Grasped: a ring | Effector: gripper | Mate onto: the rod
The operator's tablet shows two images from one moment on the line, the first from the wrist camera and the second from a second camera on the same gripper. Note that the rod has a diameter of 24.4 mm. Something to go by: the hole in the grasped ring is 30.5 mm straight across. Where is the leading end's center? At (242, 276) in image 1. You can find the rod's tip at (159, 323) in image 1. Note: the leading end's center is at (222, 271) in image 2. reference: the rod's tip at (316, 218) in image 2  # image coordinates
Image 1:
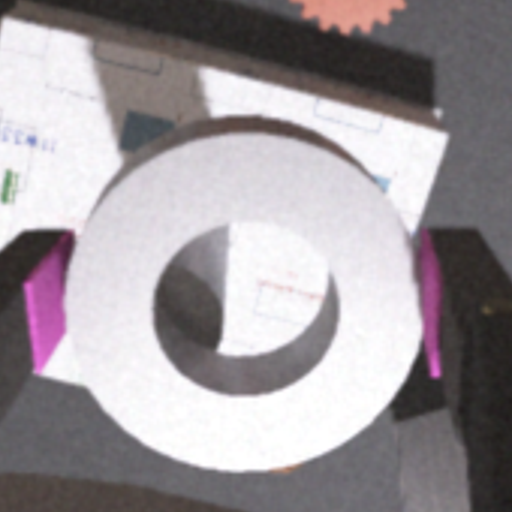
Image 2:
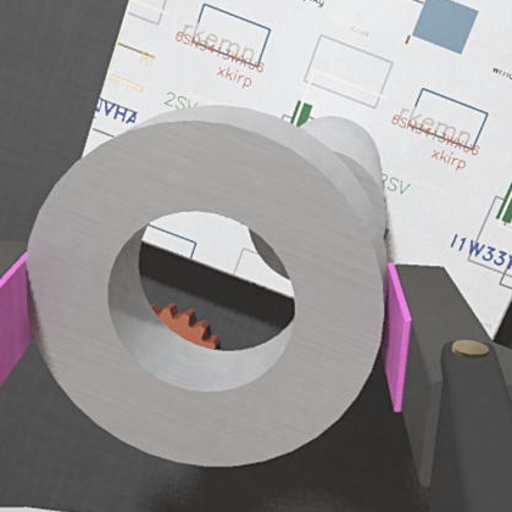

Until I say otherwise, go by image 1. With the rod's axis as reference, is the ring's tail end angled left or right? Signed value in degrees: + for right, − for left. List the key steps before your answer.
Leading end at (242, 276)
10 mm back along its center line: (244, 297)
If it were straight, that would be at (241, 300)
The difference has a component of 2.3 px right
At about 5.97 px/mm, that's 2.3 / 5.97 = 0.4 mm
Its tail end leans asin(0.4 / 10) = 2° that way, so its leading end points left
Final answer: 2
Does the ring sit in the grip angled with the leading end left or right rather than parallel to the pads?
Left
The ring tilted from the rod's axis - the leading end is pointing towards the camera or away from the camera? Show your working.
Leading end at (242, 276)
10 mm back along its center line: (244, 297)
If it were straight, that would be at (241, 300)
The difference has a component of 4.0 px towards the camera
At about 5.41 px/mm, that's 4.0 / 5.41 = 0.7 mm
Its tail end leans asin(0.7 / 10) = 4° that way, so its leading end points away from the camera
Final answer: Away
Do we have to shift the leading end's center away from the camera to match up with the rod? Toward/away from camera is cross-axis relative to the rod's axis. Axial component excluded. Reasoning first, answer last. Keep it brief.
Leading end at (242, 276), rod at (159, 323)
Gap along the axis ≈ 2.6 mm
Pushed straight on, it lands at (242, 270)
Its miss has a component of 62.7 px towards the camera
Scale that way ≈ 4.97 px/mm
Offset = 62.7 / 4.97 = 12.6 mm
Final answer: Yes
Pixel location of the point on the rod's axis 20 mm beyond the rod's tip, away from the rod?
(148, 378)
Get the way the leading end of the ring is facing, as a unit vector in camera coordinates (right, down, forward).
[-0.13, -0.34, 0.93]
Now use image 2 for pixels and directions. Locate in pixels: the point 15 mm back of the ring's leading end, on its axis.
(203, 299)
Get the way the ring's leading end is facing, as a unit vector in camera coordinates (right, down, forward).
[0.13, -0.33, 0.93]
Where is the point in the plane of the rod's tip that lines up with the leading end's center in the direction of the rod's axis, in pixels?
(224, 267)
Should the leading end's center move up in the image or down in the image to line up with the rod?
Up
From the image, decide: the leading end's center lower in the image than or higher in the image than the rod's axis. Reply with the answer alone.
Lower
